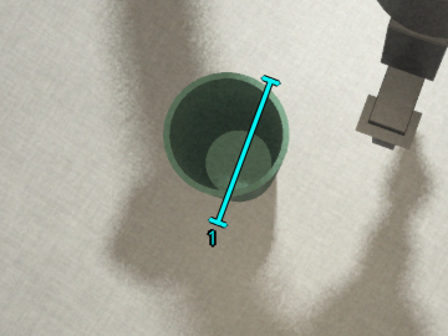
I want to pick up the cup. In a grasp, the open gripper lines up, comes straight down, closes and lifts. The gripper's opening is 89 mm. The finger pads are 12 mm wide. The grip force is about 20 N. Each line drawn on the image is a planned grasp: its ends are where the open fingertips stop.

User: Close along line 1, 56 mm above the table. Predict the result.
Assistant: It's held firmly, and lifts cleanly.
